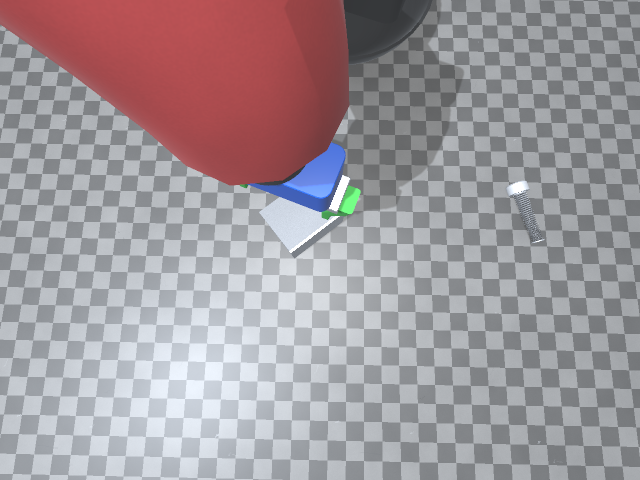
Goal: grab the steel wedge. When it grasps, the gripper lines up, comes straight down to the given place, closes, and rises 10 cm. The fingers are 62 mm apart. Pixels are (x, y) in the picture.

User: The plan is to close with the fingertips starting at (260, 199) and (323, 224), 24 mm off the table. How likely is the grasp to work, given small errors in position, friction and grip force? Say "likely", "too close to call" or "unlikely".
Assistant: unlikely
